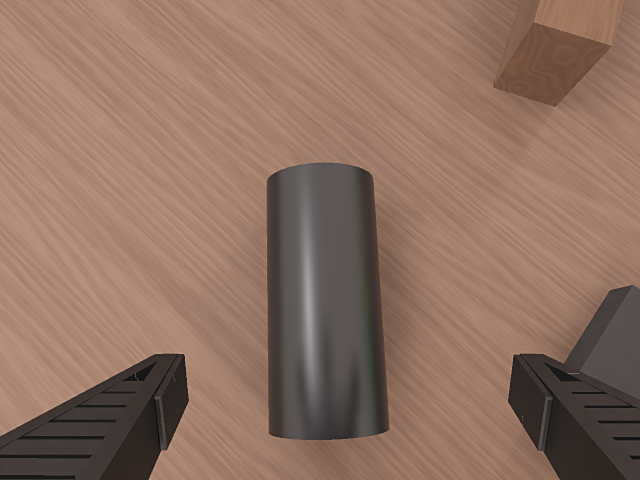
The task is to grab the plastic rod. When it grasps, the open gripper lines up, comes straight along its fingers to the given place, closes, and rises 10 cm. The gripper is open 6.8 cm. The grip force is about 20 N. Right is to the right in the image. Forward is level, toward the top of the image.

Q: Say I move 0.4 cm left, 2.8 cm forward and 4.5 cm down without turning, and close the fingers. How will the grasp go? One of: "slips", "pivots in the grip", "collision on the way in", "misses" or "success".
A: success

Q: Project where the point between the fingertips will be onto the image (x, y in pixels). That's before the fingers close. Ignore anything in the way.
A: (327, 279)

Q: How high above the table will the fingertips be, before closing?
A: 0.6 cm
